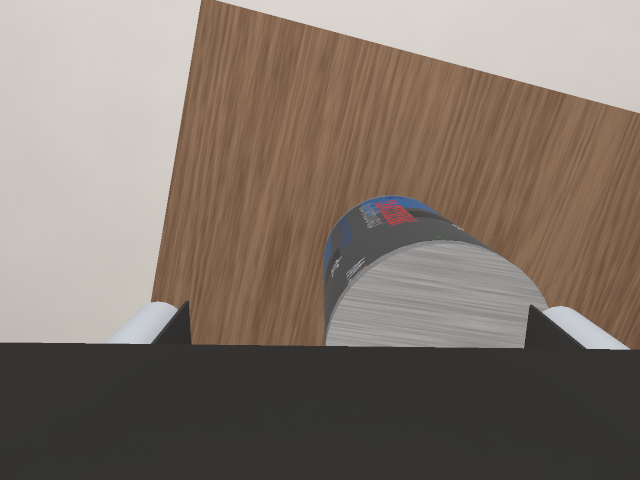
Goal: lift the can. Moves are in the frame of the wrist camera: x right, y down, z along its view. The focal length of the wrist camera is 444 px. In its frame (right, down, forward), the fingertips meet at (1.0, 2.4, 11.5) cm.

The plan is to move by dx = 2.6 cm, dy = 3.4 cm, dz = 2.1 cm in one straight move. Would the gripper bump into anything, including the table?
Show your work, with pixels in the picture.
Path of the gripper's tip: (358, 333) to (437, 431)
Height above the table: 13.4 cm to 12.2 cm
Nothing is in the way.
Answer: No
